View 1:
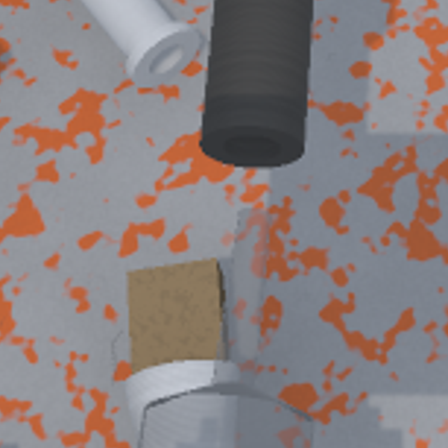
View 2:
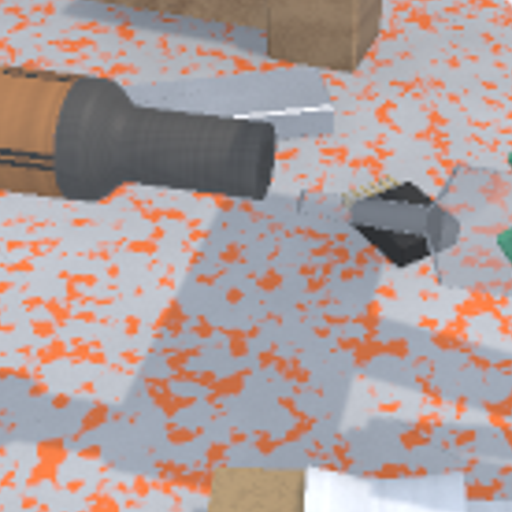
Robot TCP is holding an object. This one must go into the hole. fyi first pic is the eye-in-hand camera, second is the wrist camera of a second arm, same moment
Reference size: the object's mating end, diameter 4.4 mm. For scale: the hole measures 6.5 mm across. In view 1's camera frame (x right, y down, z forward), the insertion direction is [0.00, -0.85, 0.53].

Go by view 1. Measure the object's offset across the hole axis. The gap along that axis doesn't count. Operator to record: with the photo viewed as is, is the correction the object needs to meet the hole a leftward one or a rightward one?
Leftward

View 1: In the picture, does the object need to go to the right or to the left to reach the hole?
It needs to go to the left.
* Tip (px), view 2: (300, 201)

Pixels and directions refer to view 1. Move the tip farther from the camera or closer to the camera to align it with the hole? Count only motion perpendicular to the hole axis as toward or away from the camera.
Closer

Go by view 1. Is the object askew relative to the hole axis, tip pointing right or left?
Right

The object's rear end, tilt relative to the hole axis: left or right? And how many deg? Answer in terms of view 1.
2° left
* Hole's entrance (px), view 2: (266, 161)
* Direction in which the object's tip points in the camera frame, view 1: [0.04, -0.84, 0.54]
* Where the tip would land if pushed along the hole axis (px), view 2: (266, 196)
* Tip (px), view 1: (255, 213)
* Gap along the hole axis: 5.1 mm
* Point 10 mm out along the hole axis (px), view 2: (334, 170)
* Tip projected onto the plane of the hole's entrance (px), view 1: (258, 170)
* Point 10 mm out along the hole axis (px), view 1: (245, 236)
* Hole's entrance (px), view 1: (252, 147)
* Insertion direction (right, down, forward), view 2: [-0.98, -0.12, 0.13]
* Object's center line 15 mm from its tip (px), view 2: (401, 217)
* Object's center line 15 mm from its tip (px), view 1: (238, 349)

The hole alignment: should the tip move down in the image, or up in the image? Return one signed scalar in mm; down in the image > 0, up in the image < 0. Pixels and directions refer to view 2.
-5.1

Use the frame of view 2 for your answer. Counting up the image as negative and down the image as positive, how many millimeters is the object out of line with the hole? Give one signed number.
+5.1 mm
